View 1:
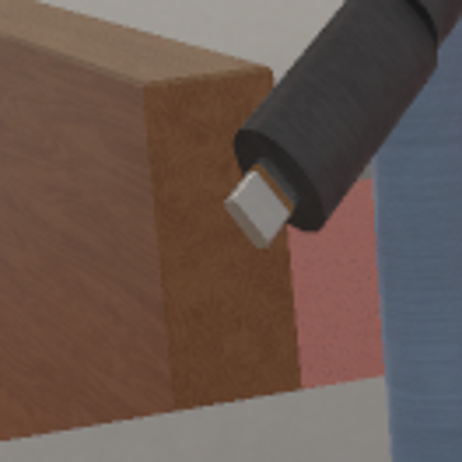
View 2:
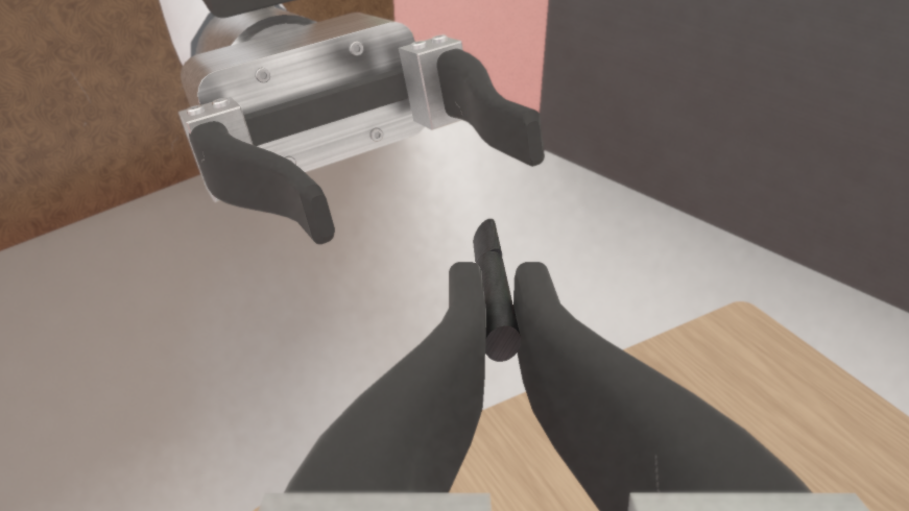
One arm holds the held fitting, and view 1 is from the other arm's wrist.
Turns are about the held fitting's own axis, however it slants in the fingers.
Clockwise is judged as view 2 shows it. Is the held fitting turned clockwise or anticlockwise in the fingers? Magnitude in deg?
28° clockwise
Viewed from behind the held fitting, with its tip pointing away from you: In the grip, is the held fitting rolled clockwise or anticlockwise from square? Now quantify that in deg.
28° clockwise
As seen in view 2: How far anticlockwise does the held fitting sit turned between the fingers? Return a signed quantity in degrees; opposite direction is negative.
-28
